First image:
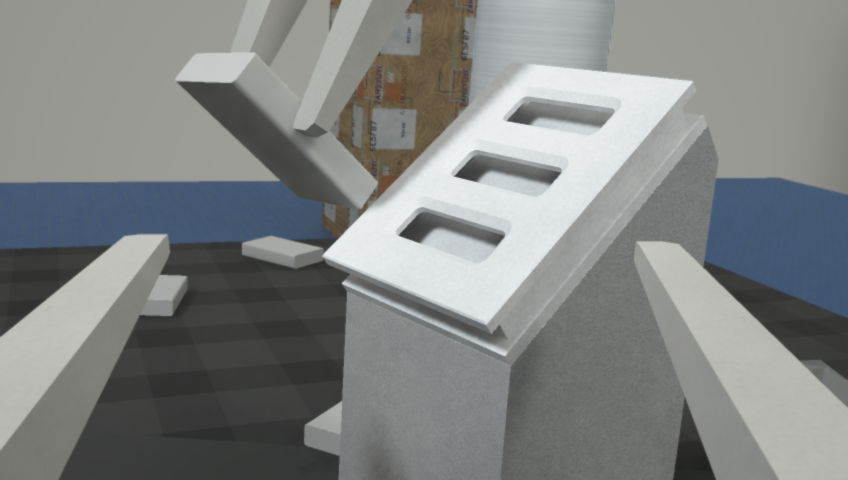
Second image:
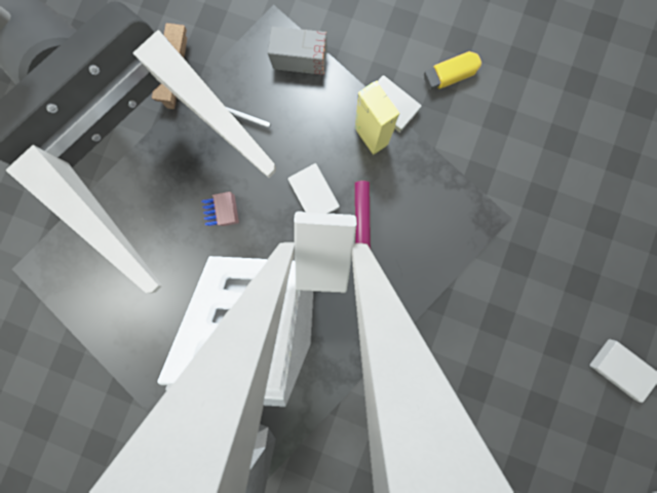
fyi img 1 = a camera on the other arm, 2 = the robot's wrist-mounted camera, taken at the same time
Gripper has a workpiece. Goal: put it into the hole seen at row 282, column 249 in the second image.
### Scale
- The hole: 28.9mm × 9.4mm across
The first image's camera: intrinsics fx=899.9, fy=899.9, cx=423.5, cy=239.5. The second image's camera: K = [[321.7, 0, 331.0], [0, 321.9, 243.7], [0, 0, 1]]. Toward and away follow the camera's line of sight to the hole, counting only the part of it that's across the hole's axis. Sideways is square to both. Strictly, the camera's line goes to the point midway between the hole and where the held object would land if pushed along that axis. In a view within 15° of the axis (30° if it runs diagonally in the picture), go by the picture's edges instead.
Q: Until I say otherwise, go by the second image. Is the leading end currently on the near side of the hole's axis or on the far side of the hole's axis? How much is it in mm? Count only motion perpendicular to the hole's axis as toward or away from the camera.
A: 11.4 mm to the near side

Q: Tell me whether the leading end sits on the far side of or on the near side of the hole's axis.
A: Near side

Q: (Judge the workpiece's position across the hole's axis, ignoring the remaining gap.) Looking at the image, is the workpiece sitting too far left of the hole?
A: No

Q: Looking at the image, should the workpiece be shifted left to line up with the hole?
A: Yes

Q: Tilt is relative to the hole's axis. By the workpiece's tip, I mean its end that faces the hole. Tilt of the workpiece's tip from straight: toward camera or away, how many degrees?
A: Toward, 8°

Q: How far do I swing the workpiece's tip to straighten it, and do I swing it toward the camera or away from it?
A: 8°, away from the camera

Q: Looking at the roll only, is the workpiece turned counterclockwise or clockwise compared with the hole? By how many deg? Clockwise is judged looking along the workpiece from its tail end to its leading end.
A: 3° counterclockwise

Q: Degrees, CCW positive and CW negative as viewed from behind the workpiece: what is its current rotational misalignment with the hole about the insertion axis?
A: 3°

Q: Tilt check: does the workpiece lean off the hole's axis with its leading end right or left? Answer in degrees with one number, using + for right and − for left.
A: -6
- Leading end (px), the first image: [336, 189]
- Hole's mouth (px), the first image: [444, 228]
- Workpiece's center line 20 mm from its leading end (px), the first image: [283, 136]
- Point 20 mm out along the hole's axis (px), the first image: [403, 158]
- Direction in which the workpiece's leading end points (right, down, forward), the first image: [0.56, 0.58, 0.59]
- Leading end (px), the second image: [320, 285]
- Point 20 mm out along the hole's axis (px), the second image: [242, 259]
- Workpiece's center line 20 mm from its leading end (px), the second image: [322, 257]
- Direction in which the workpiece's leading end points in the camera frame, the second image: [-0.07, 0.78, 0.62]
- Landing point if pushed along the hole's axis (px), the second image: [320, 286]
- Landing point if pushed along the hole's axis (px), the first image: [339, 194]
